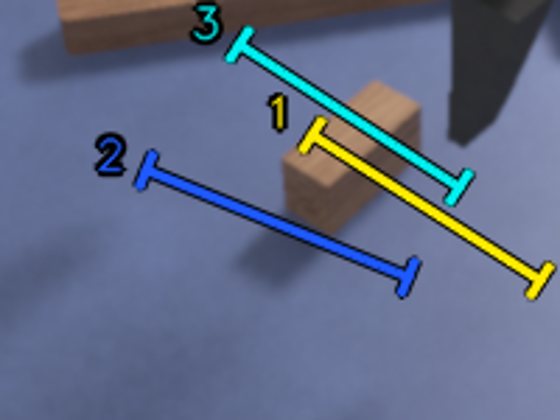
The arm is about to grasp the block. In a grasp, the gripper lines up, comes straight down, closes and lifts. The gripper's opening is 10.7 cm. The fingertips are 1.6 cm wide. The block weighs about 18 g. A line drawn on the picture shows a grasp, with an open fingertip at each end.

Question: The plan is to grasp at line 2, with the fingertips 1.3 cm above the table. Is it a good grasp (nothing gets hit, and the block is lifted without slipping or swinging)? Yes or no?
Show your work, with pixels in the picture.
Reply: Open fingertips: (146, 170) and (408, 277)
Way in: clear.
Between the pads: nothing. They close 0.5 cm to the side of it.
Answer: No
